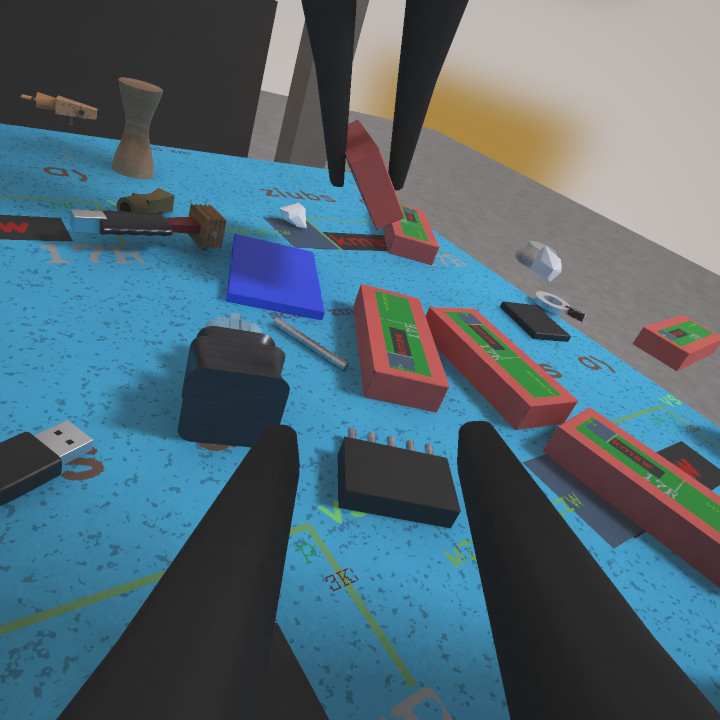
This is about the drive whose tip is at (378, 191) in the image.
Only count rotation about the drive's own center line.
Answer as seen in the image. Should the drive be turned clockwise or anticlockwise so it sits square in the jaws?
clockwise
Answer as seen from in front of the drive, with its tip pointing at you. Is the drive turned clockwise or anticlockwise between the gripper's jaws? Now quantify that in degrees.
anticlockwise, 27°
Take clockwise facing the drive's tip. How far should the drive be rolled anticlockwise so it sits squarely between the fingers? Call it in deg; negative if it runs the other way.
-27
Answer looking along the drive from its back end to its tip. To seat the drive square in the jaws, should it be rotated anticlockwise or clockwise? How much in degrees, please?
anticlockwise, 27°
